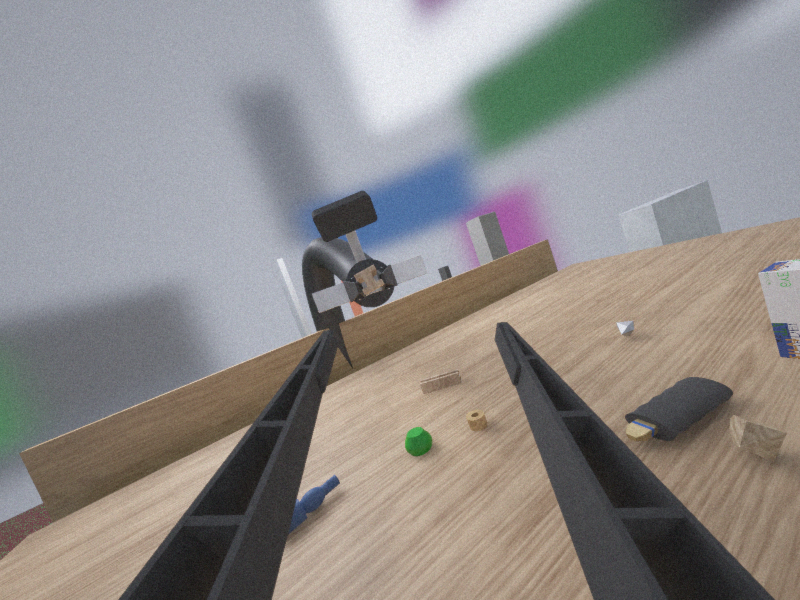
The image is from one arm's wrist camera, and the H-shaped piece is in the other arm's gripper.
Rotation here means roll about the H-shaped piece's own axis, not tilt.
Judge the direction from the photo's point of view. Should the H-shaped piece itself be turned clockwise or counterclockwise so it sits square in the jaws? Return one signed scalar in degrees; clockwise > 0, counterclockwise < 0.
9.0
